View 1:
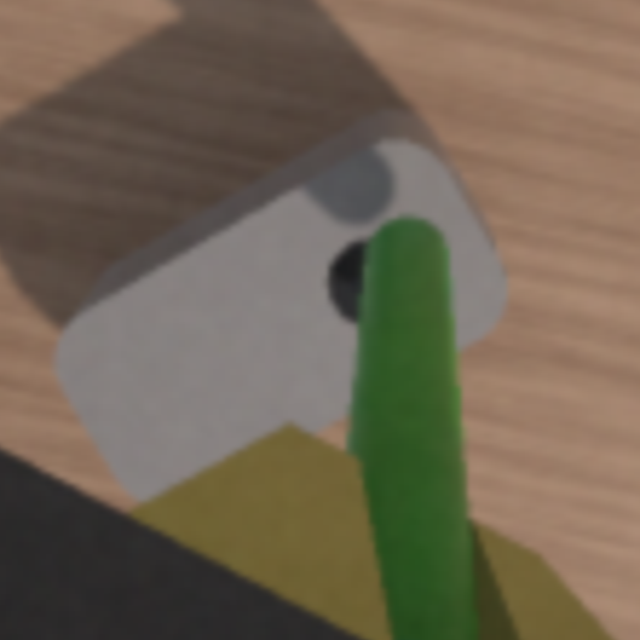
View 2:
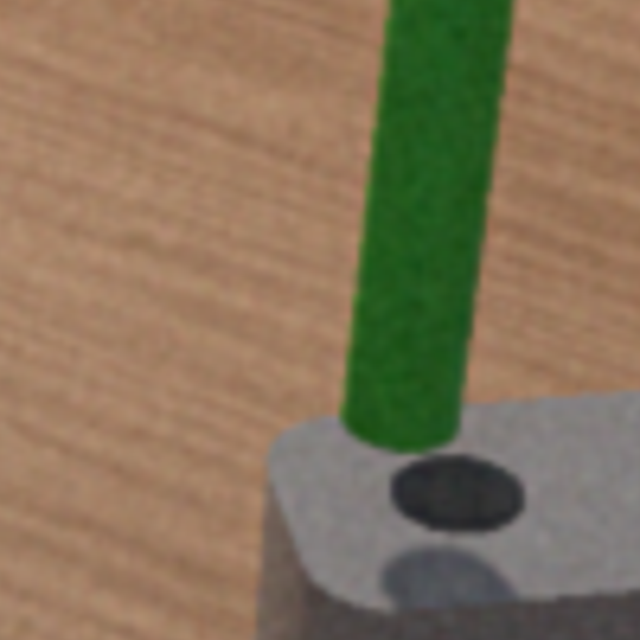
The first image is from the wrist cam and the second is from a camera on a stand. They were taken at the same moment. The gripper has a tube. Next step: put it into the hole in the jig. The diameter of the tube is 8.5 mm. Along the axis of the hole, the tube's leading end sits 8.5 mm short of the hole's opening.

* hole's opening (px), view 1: [373, 283]
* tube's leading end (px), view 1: [407, 257]
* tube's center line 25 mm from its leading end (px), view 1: [406, 334]
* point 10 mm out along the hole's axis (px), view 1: [373, 306]
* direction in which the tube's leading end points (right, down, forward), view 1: [0.06, -0.11, 0.99]
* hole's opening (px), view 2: [457, 494]
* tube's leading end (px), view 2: [399, 420]
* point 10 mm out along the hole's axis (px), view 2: [468, 378]
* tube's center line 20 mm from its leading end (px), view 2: [430, 173]
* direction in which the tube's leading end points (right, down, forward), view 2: [-0.09, 0.86, 0.51]
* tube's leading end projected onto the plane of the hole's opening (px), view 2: [391, 519]
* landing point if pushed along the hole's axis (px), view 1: [406, 239]
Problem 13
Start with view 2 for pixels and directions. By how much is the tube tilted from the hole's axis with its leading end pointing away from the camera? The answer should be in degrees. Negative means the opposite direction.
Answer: -2
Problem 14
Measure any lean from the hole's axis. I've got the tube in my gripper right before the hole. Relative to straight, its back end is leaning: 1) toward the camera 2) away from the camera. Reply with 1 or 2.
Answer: 2
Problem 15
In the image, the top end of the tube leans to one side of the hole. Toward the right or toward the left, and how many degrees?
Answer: Toward the right, 2°
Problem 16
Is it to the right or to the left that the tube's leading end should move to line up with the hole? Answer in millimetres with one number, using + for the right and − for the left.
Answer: 4.5
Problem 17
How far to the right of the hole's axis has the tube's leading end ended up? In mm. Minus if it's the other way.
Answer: -4.5
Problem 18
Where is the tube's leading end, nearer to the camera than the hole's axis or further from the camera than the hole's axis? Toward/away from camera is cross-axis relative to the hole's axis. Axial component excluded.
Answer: nearer
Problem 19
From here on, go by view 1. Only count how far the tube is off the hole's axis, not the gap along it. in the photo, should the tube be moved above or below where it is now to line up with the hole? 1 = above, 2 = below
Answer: 2
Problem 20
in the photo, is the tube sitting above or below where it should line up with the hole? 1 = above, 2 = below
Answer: 1
